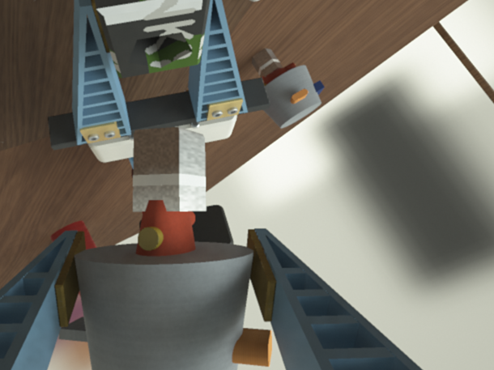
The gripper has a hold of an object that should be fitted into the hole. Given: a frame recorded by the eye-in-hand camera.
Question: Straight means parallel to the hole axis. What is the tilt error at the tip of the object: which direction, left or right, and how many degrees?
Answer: Right, 12°
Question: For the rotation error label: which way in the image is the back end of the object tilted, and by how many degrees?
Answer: Left, 12°
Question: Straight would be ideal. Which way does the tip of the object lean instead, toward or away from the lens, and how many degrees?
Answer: Toward the lens, 4°
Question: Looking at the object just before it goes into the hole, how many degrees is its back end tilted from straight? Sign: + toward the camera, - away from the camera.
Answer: -4°
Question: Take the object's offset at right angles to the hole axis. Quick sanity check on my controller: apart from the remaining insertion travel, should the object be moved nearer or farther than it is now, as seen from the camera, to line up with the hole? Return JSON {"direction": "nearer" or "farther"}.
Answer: {"direction": "farther"}
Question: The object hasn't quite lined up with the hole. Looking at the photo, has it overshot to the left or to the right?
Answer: It has overshot to the left.
